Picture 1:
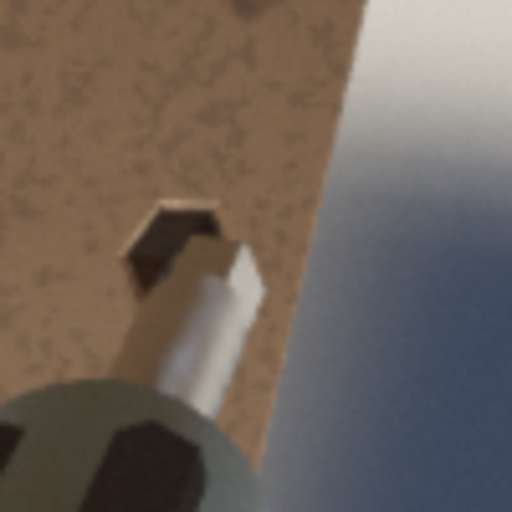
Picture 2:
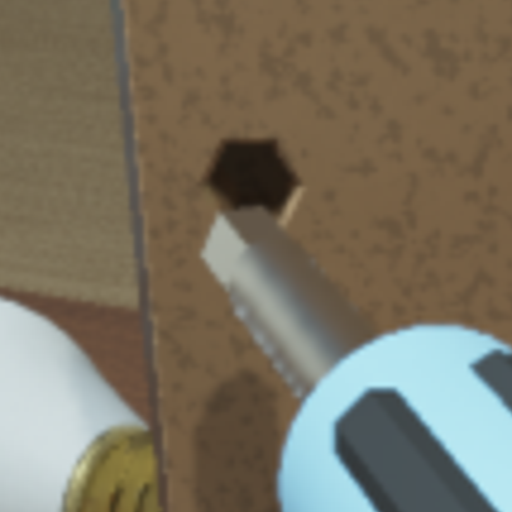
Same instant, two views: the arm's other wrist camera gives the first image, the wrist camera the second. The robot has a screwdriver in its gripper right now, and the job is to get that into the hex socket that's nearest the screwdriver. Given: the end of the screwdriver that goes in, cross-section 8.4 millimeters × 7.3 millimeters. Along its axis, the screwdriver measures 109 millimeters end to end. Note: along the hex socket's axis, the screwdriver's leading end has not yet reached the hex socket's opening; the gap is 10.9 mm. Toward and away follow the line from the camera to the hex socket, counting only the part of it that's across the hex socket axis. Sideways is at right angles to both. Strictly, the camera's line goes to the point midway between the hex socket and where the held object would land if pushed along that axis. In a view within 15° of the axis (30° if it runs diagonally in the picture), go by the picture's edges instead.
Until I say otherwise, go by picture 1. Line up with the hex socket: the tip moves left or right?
left

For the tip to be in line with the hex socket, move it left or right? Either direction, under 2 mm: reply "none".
none

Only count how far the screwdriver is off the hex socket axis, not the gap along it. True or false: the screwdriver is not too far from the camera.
True

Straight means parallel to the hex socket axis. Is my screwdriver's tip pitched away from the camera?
Yes.

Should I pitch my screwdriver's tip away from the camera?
No.
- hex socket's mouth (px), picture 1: (180,256)
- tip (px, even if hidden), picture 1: (211,282)
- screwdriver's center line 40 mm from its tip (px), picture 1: (119,490)
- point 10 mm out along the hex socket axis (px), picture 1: (204,303)
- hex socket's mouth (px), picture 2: (251,187)
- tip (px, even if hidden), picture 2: (243,246)
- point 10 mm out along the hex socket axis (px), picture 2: (242,221)
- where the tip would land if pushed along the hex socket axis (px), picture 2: (253,208)
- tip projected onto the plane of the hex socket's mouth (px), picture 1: (183,231)
